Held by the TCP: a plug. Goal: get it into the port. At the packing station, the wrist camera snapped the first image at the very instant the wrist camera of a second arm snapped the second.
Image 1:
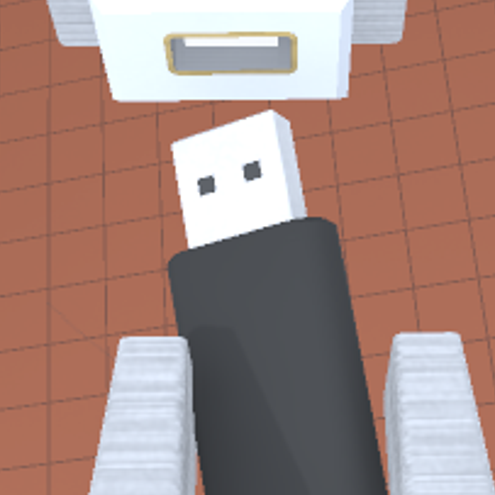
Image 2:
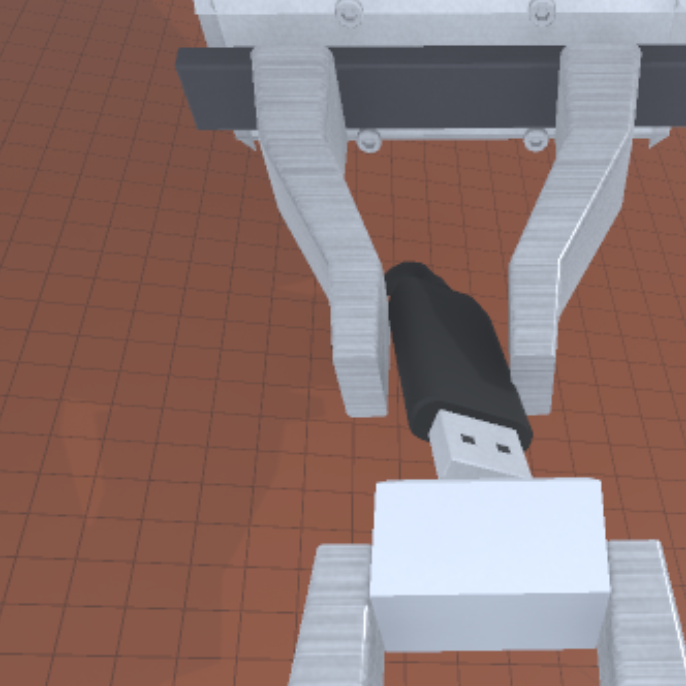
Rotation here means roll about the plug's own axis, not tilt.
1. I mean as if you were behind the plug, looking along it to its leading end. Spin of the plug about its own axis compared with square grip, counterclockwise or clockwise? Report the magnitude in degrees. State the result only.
counterclockwise, 24 deg

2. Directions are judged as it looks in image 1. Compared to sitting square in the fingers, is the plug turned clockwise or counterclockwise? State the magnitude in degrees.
counterclockwise, 24 deg

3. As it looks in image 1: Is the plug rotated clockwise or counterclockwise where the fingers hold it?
counterclockwise

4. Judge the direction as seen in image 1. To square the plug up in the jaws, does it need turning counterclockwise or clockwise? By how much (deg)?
clockwise, 24 deg
